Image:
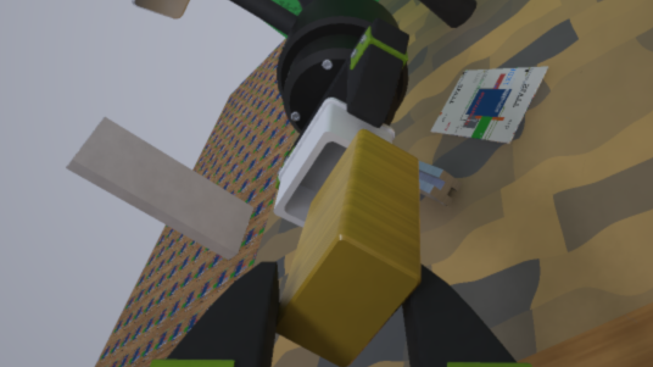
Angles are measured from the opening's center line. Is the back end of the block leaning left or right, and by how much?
Left, 5°

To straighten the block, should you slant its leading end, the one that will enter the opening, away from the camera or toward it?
toward

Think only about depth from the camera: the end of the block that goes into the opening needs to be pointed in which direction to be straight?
Toward the camera

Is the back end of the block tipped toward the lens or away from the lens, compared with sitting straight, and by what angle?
Toward the lens, 3°

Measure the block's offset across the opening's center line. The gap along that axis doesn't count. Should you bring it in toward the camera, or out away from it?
Out away from it

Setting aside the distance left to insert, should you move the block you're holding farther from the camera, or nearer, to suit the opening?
Farther

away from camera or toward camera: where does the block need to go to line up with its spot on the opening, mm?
away from camera, 17.2 mm

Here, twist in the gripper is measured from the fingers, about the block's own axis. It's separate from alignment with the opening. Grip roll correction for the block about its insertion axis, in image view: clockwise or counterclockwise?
counterclockwise

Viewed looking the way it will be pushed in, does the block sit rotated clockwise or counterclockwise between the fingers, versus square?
clockwise

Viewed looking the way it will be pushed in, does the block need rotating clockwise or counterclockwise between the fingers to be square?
counterclockwise

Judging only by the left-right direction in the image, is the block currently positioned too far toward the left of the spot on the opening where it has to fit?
No

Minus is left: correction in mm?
-11.1 mm
